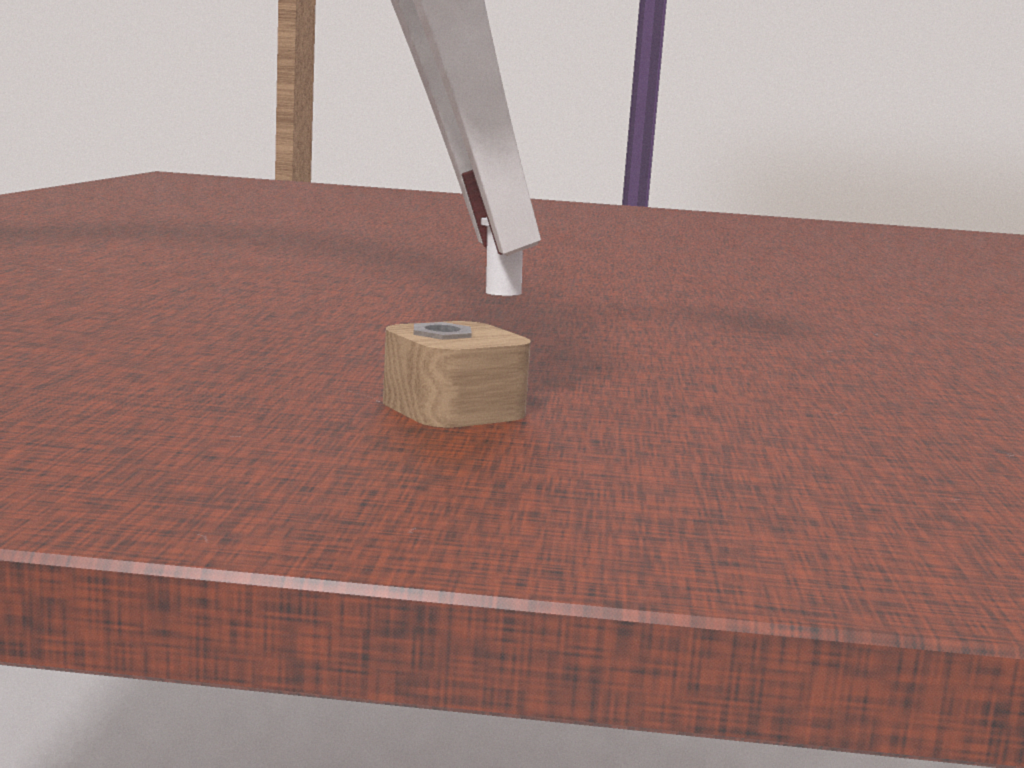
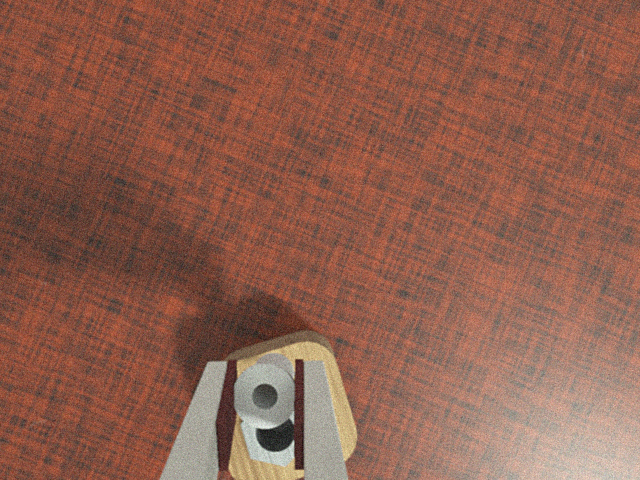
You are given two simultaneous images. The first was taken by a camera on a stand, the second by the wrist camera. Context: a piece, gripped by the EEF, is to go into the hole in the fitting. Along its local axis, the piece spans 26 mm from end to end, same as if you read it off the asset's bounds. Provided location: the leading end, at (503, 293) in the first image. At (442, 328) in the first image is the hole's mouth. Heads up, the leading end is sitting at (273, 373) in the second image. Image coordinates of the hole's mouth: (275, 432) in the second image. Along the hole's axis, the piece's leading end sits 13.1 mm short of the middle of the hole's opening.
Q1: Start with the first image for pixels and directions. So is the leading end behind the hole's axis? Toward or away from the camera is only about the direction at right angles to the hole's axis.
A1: yes

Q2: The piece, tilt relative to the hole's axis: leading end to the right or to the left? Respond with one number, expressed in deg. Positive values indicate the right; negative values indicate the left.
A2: 2

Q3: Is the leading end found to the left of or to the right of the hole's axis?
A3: right

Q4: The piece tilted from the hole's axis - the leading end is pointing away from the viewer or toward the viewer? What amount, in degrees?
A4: toward, 2 deg
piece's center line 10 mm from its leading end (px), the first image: (504, 265)
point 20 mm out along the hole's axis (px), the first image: (445, 272)
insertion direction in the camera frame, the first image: [-0.07, 0.97, 0.23]
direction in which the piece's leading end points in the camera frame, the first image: [-0.03, 0.98, 0.20]
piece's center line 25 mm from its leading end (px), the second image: (265, 395)
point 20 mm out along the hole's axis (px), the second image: (272, 452)
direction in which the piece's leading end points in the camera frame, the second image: [0.01, -0.01, 1.00]
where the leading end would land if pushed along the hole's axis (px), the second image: (275, 365)
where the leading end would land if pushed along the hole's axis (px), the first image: (501, 328)

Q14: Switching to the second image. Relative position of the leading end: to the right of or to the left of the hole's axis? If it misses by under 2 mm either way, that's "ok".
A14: ok
